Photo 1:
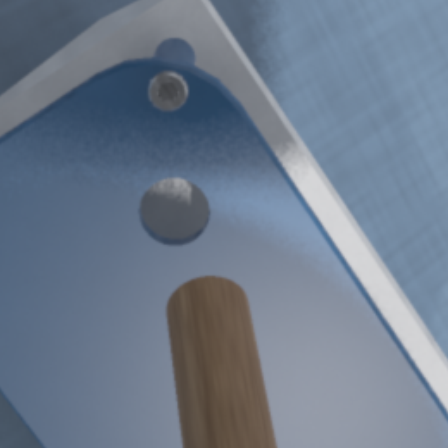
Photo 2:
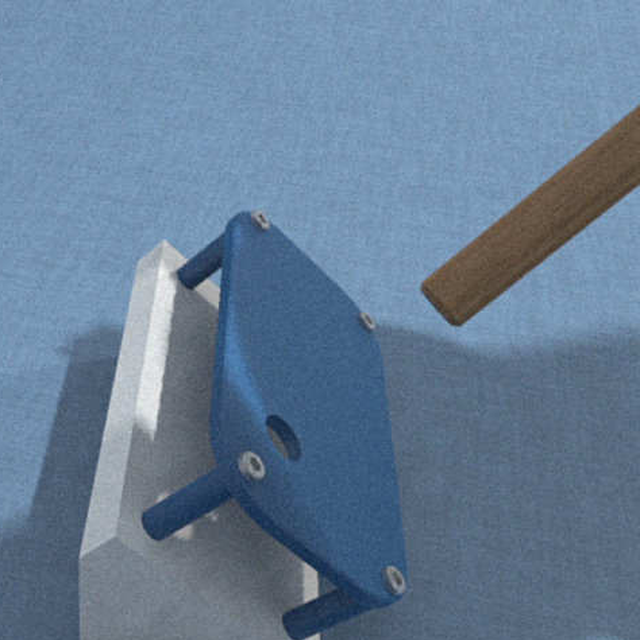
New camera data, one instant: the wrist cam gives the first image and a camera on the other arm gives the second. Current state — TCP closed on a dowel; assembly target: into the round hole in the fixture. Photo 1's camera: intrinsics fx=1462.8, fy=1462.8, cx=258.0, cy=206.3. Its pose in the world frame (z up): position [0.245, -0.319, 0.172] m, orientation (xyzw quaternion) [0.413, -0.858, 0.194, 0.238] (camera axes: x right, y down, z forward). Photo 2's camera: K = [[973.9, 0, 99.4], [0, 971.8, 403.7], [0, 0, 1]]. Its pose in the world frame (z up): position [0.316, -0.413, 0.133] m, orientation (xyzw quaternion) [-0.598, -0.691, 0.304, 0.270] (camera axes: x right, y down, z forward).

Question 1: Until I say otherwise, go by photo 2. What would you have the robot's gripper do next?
Tilt the dowel's tail end 7 degrees down in the image and 19 degrees towards the camera, pivoting on its tip. Move the dowel 4 mm down in the image. Then push it straight in.
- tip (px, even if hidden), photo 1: (206, 303)
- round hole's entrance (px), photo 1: (174, 212)
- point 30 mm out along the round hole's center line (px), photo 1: (161, 306)
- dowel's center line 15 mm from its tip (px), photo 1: (224, 416)
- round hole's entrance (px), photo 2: (283, 437)
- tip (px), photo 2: (436, 308)
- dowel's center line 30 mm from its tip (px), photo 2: (635, 147)
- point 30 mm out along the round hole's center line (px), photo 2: (461, 329)
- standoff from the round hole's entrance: 29 mm
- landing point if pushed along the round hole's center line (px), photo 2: (268, 414)
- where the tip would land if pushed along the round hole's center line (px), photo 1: (211, 213)
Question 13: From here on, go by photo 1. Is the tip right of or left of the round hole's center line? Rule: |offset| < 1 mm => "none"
right
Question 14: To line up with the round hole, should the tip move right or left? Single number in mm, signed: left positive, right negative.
+4
